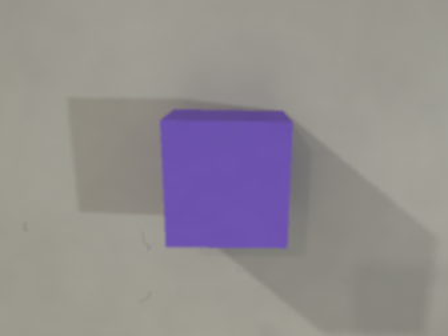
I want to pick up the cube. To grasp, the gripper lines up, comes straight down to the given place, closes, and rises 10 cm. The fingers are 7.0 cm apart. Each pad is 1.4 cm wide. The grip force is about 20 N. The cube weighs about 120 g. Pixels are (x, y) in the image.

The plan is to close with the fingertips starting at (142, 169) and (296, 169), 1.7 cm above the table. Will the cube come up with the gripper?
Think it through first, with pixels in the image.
Way in: clear.
The fingers overlap it by 3.4 cm from their tips.
Width at the pads: 5.0 cm
Once gripped, the pads press on it head-on.
Weight: about 120 g
Center of mass: (227, 175), 0.1 cm horizontally from the middle of where it's gripped
The pads can hold that.
Answer: Yes
